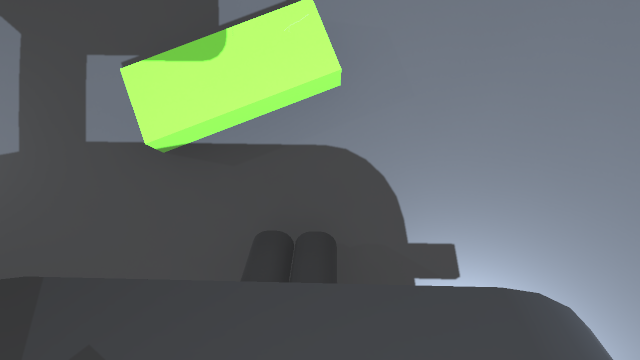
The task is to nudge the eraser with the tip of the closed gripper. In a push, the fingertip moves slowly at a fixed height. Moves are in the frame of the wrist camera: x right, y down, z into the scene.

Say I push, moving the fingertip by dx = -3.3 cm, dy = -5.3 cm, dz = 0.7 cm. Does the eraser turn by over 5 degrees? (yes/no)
yes
